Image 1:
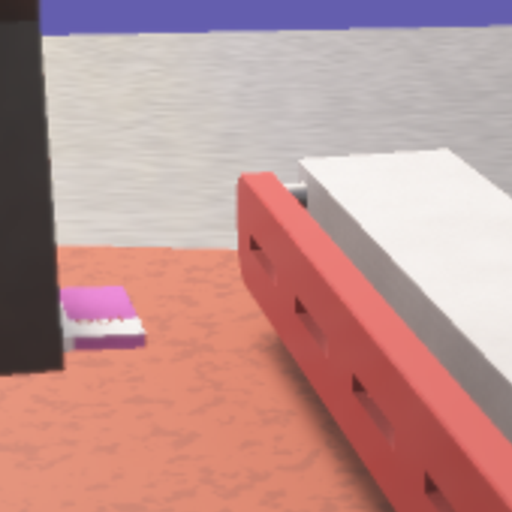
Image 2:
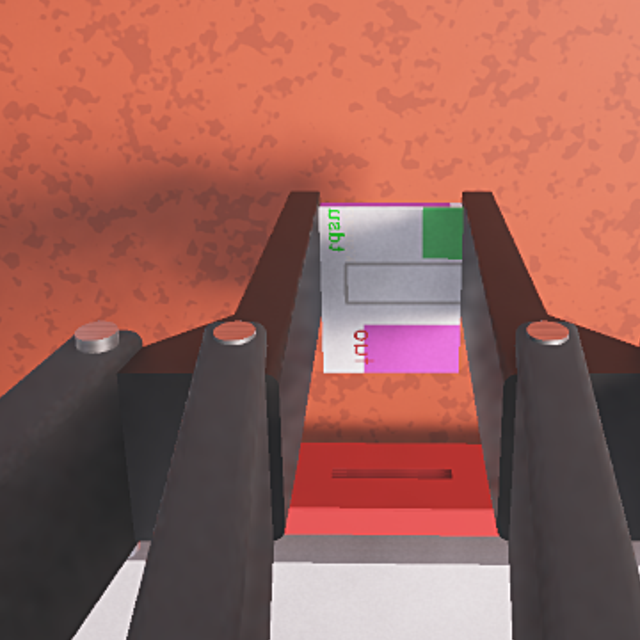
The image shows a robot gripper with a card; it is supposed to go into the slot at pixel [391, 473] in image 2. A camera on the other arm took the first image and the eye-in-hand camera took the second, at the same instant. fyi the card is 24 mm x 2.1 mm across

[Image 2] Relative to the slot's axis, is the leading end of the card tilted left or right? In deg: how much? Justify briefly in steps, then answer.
Leading end at (390, 370)
30 mm back along its center line: (391, 215)
If it were straight, that would be at (390, 213)
The difference has a component of 0.2 px right
At about 5.94 px/mm, that's 0.2 / 5.94 = 0.0 mm
Its tail end leans asin(0.0 / 30) = 0° that way
Answer: 0°
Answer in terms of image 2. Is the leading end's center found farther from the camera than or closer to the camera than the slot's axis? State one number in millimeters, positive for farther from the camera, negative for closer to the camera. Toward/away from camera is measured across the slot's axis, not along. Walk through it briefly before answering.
Image 2: leading end at (390, 370), slot at (391, 473)
Image 1: leading end at (134, 315), slot at (372, 409)
Let g be the gap along the axis, d the offset away from image 2's camera, and s the offset to the right in image 2
s ≈ -0.2 mm
In image 2 it looks 17.6 mm out along the axis: 0.8 g + 0.6 d = 17.6
In image 1 it looks -16.2 mm across the axis (down is positive): 0.94 d - 0.34 s = -16.2
Solving: g = 35.0 mm, d = -17.3 mm
Answer: -17.3
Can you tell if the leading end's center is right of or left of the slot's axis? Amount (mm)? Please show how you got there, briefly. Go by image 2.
Leading end at (390, 370), slot at (391, 473)
Gap along the axis ≈ 34.7 mm
Pushed straight in, it lands at (391, 529)
Its miss has a component of 0.8 px left
Scale that way ≈ 4.98 px/mm
Offset = 0.8 / 4.98 = 0.2 mm
Answer: 0.2 mm left
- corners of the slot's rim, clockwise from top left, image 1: (352, 371), (393, 428), (393, 450), (352, 391)
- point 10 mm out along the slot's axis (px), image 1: (306, 415)
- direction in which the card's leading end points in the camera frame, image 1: [0.98, -0.07, 0.19]
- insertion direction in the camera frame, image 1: [0.98, -0.11, 0.18]
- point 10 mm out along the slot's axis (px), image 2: (391, 432)
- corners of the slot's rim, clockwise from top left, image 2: (332, 467), (451, 468), (452, 478), (331, 477)
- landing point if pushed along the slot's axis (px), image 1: (372, 296)
